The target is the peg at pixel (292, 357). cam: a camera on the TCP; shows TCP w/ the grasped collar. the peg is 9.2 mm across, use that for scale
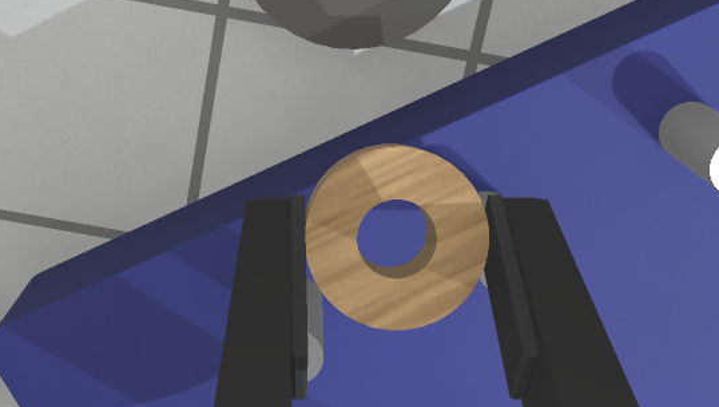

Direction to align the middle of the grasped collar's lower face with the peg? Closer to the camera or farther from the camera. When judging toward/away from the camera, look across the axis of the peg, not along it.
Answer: farther
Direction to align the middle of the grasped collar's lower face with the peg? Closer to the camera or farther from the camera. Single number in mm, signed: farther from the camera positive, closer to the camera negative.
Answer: 21
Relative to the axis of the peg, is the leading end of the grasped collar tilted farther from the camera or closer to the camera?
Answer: farther
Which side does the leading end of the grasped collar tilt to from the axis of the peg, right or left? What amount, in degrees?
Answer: left, 3°
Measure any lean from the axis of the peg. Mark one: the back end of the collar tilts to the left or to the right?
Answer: right
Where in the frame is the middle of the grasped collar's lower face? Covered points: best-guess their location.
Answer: (389, 230)
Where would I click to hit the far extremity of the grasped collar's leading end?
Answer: (395, 315)
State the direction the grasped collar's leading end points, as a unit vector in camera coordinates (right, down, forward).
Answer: [0.00, -0.07, 1.00]
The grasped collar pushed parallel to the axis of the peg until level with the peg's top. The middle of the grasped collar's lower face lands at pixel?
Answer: (386, 216)
